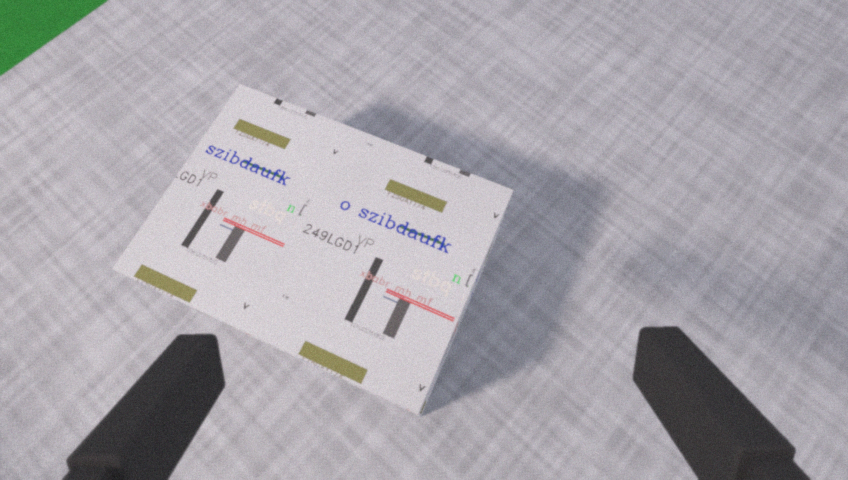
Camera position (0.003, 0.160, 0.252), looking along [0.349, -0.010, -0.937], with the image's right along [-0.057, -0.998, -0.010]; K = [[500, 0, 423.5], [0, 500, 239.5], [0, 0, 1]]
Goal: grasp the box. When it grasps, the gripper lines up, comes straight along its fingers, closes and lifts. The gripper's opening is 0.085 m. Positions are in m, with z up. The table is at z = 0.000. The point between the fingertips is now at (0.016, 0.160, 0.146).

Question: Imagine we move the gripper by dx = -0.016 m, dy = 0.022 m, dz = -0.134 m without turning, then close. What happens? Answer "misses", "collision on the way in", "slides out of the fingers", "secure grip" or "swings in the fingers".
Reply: misses
